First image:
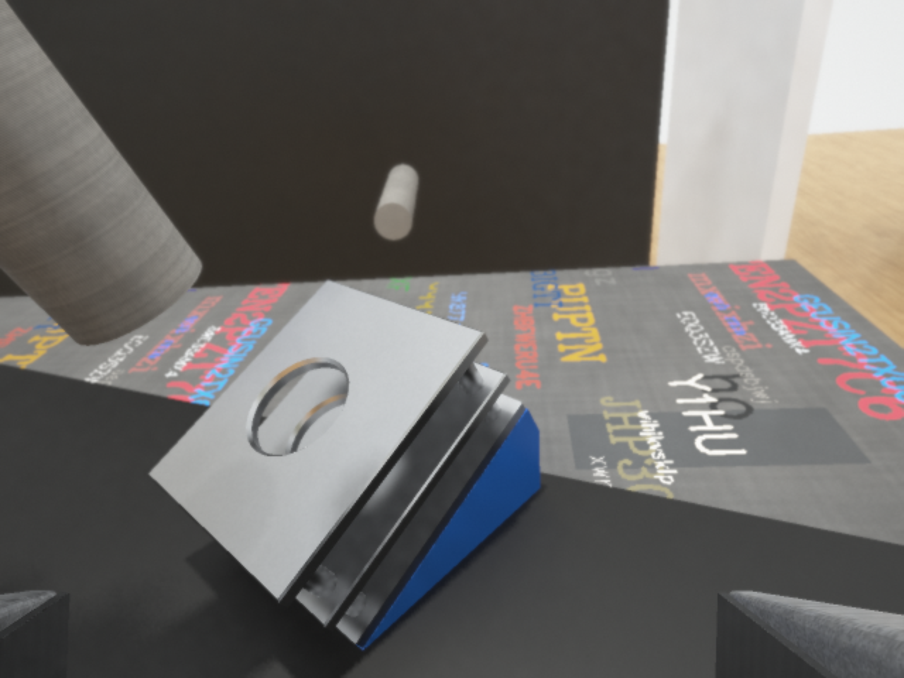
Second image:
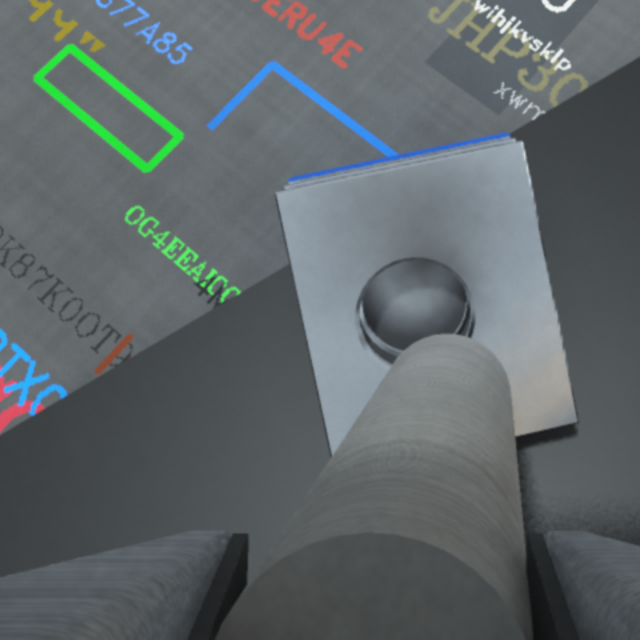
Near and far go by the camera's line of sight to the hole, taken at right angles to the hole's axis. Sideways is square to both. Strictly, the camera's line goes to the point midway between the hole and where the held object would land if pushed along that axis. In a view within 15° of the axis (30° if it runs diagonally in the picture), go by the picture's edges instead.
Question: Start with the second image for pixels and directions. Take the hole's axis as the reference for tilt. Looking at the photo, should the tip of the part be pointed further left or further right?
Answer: It should be pointed further left.
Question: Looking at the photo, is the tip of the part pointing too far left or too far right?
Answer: It's pointing too far right.
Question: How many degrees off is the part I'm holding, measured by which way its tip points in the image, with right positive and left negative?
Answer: 5°
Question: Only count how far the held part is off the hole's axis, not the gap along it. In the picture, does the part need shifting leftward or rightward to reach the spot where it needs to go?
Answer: It needs shifting leftward.
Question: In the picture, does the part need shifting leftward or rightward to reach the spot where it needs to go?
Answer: It needs shifting leftward.
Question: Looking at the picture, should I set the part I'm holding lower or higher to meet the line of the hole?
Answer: higher
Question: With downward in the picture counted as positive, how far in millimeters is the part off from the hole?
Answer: +5.0 mm
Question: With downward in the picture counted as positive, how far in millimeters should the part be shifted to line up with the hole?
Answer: -5.0 mm
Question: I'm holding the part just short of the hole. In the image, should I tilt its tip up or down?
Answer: Up
